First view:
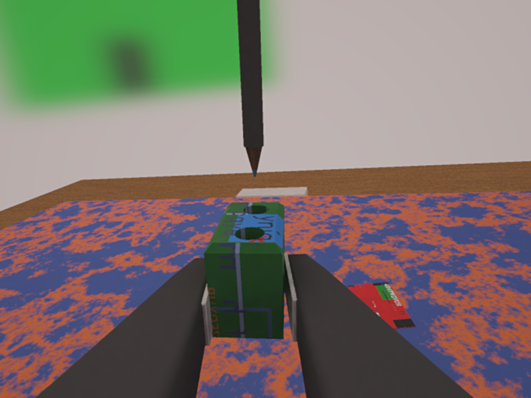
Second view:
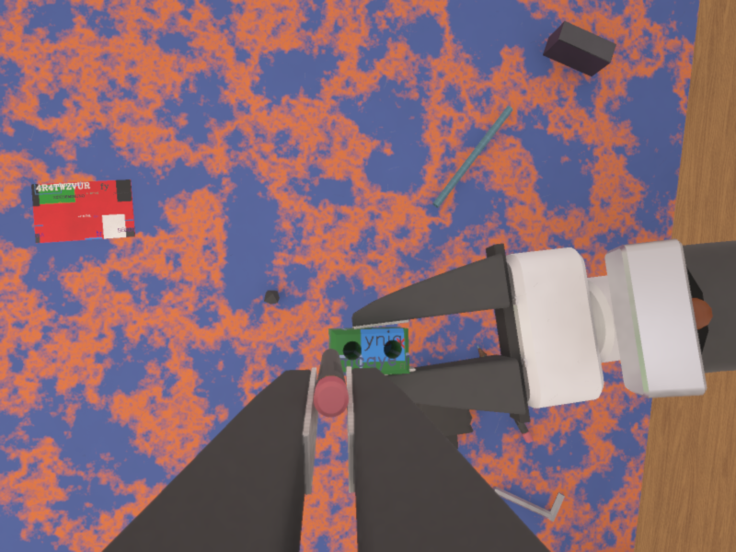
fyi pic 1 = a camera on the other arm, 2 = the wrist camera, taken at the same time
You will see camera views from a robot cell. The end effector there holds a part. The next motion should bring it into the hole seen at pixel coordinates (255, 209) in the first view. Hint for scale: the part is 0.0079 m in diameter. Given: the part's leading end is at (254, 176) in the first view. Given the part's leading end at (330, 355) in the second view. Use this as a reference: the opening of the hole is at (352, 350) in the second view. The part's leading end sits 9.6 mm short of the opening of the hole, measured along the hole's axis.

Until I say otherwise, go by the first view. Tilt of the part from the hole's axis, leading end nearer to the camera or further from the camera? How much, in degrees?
nearer, 3°
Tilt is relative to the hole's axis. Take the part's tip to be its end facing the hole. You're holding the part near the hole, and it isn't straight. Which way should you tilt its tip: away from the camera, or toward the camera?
away
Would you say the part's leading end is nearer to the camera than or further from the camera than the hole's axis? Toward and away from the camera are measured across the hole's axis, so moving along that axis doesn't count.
further
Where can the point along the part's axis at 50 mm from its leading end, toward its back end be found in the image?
(249, 38)
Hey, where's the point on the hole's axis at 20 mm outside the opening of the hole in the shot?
(253, 156)
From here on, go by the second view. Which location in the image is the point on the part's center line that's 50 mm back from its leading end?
(330, 367)
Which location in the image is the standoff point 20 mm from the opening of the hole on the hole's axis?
(356, 353)
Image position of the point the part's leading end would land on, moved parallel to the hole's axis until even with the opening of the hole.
(329, 353)
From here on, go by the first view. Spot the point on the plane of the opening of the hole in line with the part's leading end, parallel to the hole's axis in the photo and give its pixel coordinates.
(255, 199)
